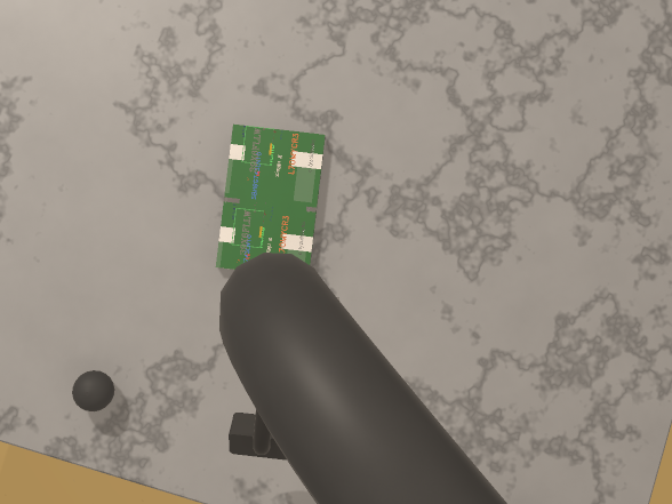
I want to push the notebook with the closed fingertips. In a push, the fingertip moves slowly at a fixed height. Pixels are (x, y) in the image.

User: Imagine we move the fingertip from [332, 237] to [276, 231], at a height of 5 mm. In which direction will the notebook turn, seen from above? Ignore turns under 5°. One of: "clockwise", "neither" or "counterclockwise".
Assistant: clockwise
